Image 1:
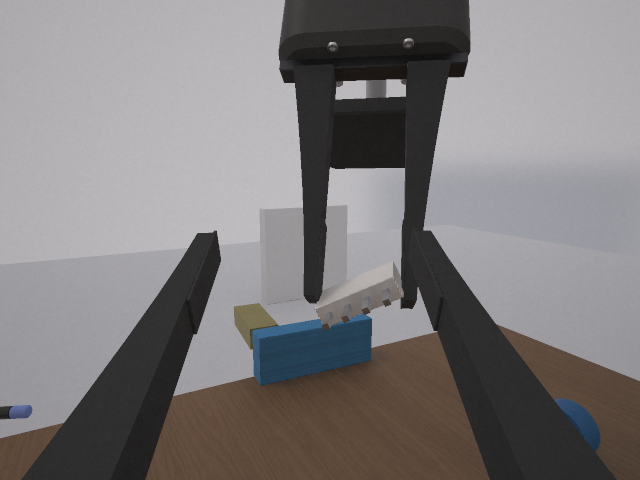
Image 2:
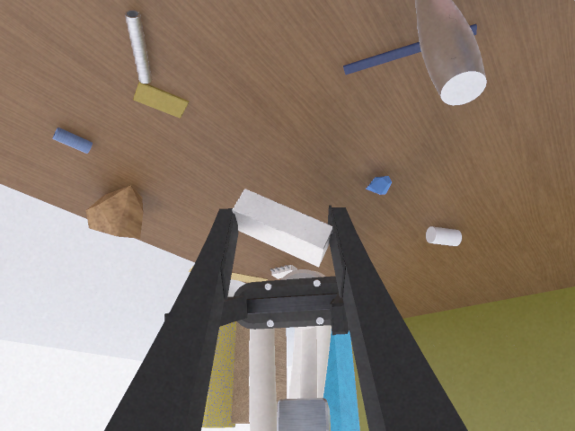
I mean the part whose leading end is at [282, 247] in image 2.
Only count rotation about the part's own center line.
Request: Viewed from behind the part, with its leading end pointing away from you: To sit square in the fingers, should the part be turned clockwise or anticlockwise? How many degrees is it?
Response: 26° anticlockwise
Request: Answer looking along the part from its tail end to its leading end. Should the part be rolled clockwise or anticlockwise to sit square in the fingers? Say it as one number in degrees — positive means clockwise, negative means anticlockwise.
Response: -26
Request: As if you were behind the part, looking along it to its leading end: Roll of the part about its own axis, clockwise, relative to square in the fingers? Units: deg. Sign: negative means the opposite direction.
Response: 26
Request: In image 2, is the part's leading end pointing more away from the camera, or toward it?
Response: away
